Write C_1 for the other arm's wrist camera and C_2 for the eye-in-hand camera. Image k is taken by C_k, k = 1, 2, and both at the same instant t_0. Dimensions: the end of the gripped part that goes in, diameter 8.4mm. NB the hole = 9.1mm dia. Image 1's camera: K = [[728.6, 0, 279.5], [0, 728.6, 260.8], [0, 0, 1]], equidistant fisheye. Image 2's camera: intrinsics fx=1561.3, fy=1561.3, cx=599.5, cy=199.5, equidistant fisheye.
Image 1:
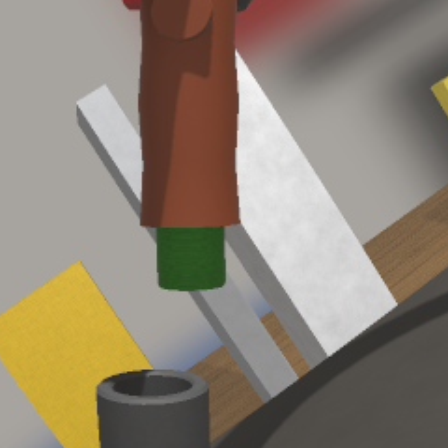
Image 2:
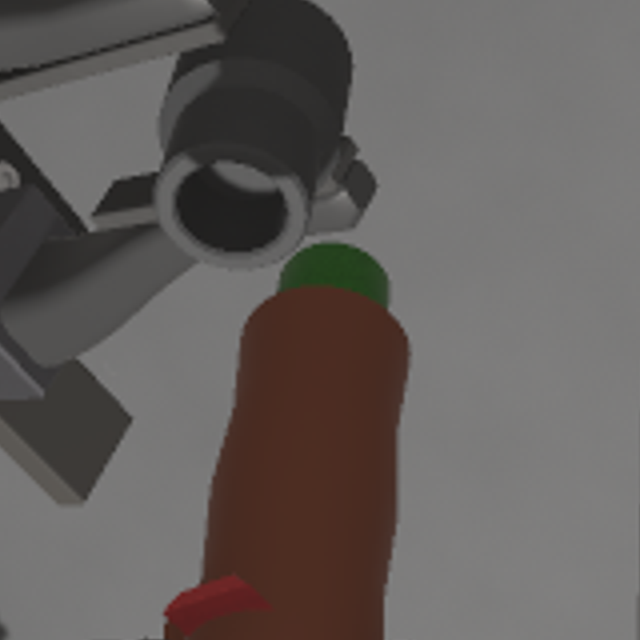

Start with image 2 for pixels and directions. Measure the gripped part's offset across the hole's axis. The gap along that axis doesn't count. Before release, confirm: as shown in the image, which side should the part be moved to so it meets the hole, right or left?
Left
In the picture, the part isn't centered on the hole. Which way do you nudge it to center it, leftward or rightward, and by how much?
Leftward, 9.0 mm
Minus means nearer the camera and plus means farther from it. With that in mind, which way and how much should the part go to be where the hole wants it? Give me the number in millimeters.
+3.0 mm
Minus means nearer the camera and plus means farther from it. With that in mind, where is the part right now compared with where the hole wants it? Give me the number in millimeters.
-3.0 mm
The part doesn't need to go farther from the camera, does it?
Yes, it does.
